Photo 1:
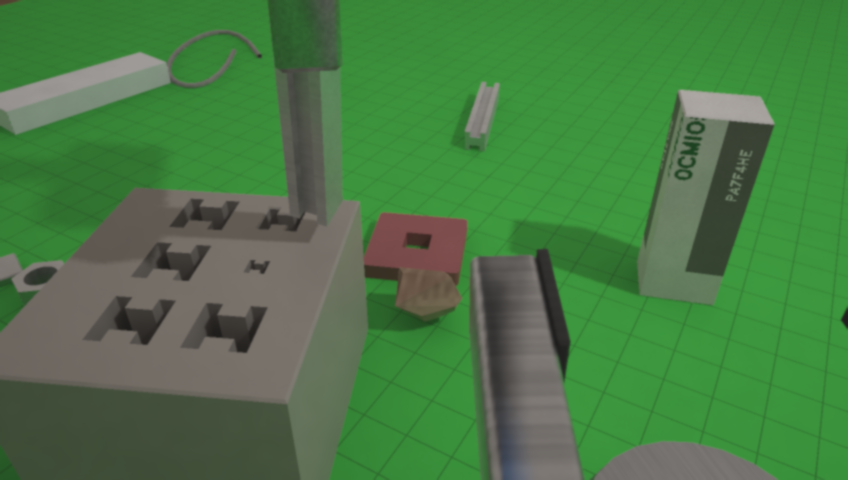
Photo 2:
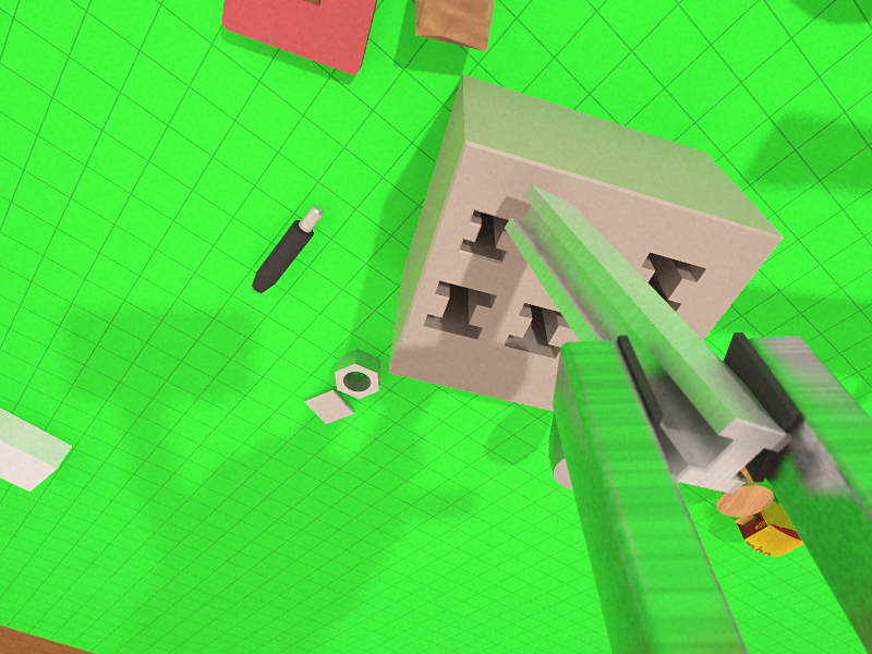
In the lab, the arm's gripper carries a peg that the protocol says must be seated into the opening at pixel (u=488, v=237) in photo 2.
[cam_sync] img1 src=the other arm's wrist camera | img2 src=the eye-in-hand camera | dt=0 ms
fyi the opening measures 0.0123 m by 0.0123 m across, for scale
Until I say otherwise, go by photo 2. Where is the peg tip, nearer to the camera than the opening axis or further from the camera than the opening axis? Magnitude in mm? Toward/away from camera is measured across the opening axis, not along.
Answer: Nearer, 9.0 mm
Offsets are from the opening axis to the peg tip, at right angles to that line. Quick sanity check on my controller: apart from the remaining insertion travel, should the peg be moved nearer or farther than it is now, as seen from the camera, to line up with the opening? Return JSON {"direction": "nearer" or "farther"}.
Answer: {"direction": "farther"}
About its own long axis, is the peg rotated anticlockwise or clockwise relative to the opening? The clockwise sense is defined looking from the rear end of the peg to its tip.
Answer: Clockwise
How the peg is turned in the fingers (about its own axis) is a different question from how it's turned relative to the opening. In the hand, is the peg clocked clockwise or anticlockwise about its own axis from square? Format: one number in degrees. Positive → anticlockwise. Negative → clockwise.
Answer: -29
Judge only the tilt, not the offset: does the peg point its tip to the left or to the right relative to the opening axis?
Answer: Left
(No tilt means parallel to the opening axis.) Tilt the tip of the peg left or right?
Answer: Right
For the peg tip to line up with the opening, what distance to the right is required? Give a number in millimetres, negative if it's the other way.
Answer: -12.8
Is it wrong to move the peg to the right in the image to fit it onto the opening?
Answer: Yes
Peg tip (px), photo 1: [316, 208]
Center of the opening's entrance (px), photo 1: [282, 218]
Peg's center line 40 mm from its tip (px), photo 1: [310, 100]
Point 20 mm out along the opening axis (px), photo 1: [274, 164]
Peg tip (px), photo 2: [537, 214]
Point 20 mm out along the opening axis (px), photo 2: [492, 279]
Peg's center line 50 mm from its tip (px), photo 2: [637, 339]
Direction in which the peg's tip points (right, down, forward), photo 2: [-0.20, -0.58, 0.79]
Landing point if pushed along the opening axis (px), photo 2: [533, 198]
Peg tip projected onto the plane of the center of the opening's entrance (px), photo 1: [319, 233]
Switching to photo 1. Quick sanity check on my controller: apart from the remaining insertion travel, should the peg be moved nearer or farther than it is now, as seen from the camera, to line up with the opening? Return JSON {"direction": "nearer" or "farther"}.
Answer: {"direction": "farther"}
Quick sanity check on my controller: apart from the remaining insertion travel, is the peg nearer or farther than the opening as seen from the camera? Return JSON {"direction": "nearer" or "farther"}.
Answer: {"direction": "nearer"}
